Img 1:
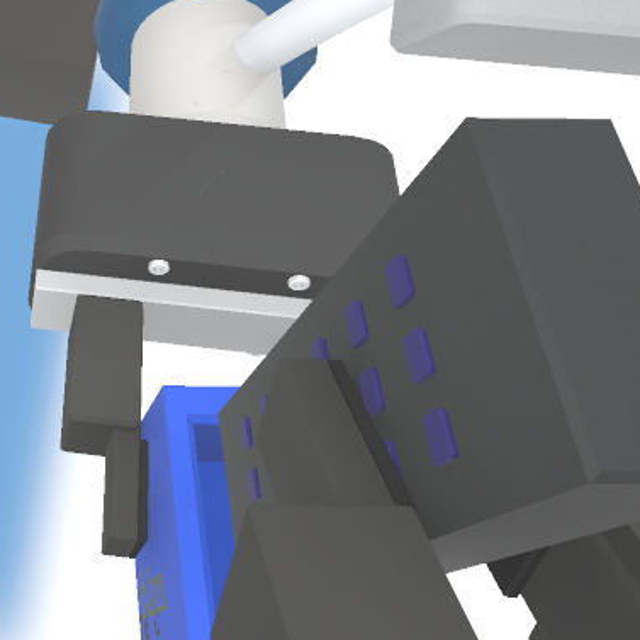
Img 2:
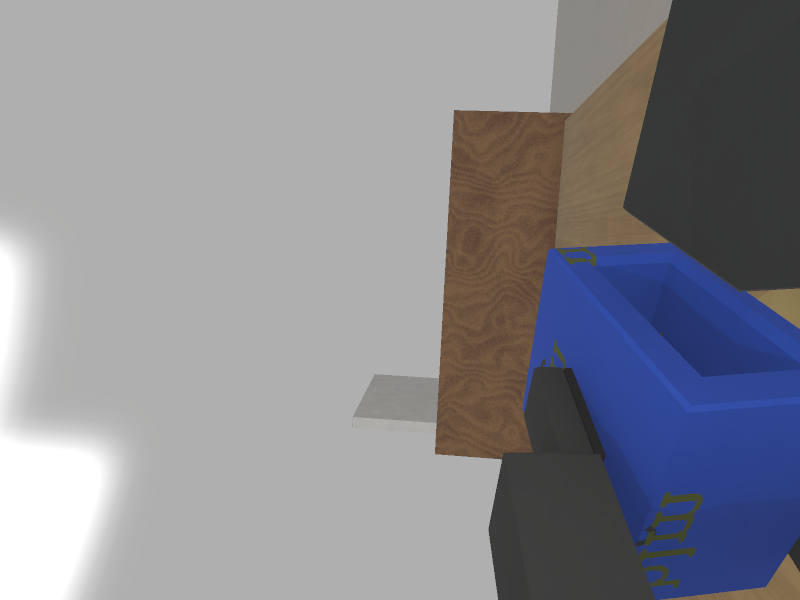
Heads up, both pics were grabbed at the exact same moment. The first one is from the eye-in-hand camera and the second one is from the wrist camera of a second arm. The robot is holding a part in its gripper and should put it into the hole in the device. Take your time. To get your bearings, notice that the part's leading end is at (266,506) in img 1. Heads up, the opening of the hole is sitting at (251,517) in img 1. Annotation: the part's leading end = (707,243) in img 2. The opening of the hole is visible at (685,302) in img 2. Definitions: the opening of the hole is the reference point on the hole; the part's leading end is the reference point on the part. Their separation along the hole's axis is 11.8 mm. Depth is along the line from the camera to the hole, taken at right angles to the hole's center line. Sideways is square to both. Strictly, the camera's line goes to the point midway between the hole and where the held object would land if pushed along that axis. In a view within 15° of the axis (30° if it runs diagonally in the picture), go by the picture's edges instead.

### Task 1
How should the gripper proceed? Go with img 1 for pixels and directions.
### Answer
It's lined up and straight, so slide it straight in.
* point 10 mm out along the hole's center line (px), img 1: (266,507)
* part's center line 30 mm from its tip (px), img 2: (773,52)
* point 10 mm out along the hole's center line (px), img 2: (701,253)
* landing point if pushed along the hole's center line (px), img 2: (687,301)
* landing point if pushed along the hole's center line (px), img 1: (248,518)

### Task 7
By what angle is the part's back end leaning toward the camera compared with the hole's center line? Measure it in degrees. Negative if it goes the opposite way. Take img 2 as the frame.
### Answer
0
